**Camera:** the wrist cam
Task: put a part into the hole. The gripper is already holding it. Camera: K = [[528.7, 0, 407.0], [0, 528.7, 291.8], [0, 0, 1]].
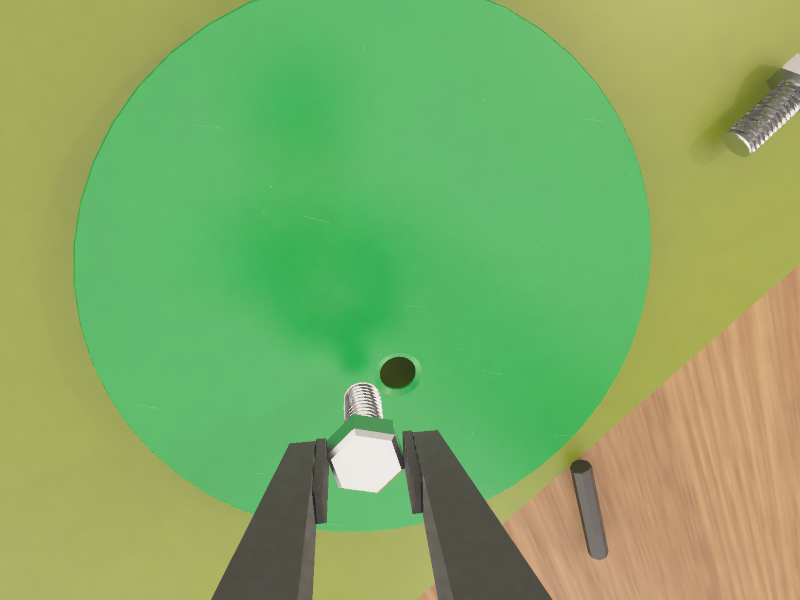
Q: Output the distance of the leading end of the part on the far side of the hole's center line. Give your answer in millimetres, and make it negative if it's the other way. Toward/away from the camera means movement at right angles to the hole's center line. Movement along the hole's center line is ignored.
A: -3
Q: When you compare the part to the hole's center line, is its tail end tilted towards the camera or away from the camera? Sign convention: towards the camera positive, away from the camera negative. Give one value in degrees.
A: 0.9
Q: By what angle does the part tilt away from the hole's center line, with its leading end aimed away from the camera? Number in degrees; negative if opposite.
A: 0.9
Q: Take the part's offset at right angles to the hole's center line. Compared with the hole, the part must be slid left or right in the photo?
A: Right
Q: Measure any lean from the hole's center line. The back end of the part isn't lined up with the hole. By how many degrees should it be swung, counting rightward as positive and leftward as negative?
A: +3.8°
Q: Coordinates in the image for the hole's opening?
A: (398, 374)
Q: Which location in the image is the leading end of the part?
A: (362, 397)
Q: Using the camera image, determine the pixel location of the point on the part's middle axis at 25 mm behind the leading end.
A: (365, 453)
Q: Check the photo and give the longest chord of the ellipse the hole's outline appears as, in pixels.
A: 37 px
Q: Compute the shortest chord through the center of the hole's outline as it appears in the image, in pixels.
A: 32 px
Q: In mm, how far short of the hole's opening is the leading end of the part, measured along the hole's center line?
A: 11 mm
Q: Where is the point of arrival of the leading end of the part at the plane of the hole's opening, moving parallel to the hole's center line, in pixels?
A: (358, 378)
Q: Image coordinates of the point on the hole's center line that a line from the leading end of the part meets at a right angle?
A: (405, 393)
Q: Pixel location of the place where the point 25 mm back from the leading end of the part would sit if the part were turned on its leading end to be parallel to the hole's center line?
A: (373, 453)
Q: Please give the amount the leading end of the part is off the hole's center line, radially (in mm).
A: 12 mm
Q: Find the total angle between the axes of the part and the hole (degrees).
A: 3.9°
